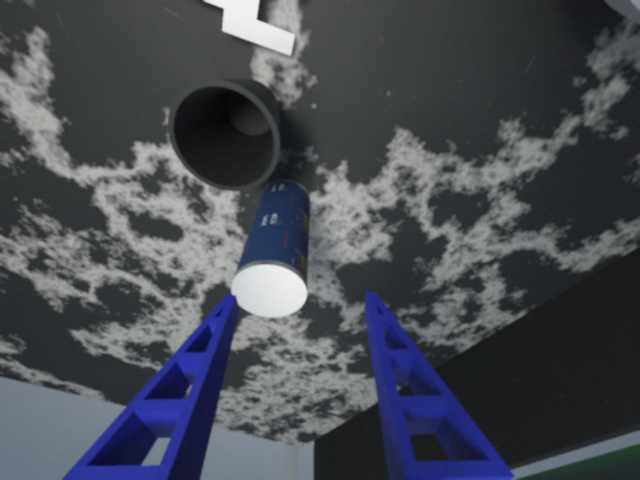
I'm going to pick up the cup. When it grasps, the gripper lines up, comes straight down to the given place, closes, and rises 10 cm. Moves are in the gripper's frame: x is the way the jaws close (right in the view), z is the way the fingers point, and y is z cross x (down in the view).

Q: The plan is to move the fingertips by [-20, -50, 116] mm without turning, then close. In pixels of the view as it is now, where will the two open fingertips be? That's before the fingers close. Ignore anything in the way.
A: [233, 131] and [320, 129]

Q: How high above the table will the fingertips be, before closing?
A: 64 mm

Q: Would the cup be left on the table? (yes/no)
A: no

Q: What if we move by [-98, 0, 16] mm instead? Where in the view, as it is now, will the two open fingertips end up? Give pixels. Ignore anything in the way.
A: [60, 282] and [176, 280]

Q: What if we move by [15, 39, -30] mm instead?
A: [270, 403] and [398, 401]

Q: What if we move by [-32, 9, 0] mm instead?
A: [179, 315] and [301, 313]

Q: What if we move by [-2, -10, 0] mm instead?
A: [229, 287] and [362, 285]

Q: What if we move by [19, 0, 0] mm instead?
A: [276, 301] and [403, 299]

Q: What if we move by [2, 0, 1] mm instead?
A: [242, 300] and [368, 298]

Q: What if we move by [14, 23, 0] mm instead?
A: [271, 331] and [387, 329]

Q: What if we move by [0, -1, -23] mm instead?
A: [225, 343] and [372, 340]
